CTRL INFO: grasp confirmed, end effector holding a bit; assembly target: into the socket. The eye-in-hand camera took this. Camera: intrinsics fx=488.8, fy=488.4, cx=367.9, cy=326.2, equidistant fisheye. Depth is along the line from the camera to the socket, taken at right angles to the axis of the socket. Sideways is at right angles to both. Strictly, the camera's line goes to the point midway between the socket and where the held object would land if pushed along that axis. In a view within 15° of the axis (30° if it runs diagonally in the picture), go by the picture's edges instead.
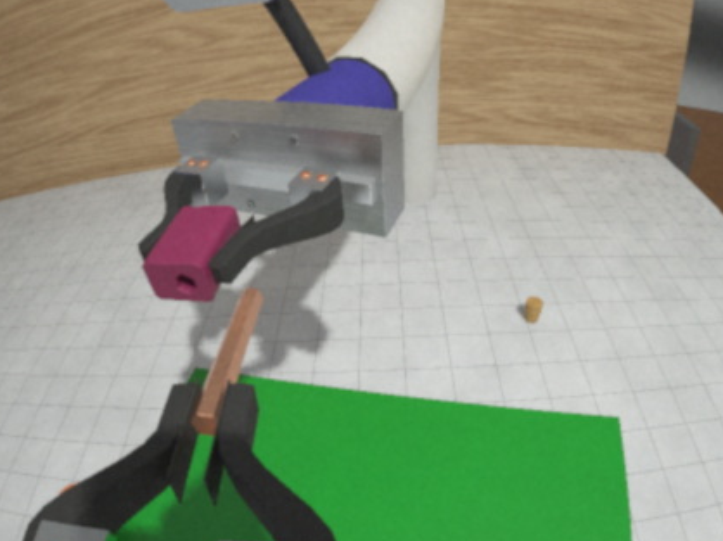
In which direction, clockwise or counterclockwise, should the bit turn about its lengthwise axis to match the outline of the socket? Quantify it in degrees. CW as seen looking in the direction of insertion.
Unclear from this view: probably between 26° clockwise and 3° counterclockwise. I'd look again from closer, or from another side.
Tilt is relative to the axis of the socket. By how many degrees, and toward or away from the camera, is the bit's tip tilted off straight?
19 degrees, away from the camera.
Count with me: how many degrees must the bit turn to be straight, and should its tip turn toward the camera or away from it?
19 degrees, toward the camera.
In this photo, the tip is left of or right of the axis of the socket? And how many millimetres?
24.7 mm right
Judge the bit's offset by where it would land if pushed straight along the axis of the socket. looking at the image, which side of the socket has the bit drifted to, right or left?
right
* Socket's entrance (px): [185, 284]
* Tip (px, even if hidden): [252, 296]
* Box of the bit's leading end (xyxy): [242, 288, 261, 304]
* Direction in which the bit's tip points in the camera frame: [-0.02, -0.53, 0.85]
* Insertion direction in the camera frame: [0.14, -0.73, 0.66]
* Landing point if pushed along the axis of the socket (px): [253, 294]
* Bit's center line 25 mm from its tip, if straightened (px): [230, 348]
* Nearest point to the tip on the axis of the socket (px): [184, 286]
